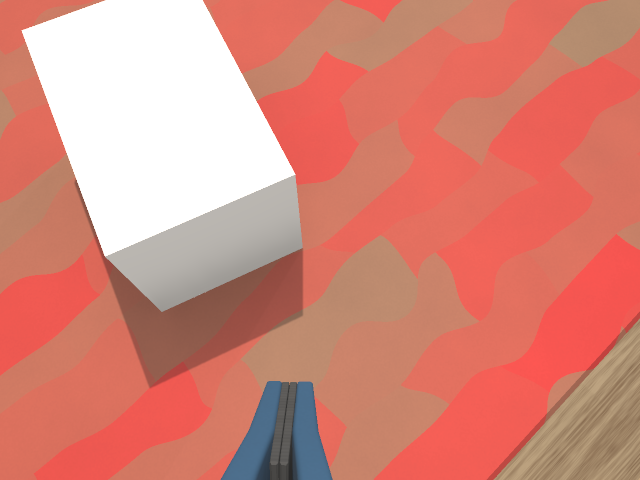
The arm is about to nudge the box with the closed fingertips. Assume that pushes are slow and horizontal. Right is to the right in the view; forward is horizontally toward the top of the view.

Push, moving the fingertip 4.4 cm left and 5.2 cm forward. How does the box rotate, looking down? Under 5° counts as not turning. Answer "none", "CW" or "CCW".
CW

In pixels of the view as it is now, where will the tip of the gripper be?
[151, 235]

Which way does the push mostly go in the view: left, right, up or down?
up

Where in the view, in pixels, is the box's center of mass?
[173, 148]
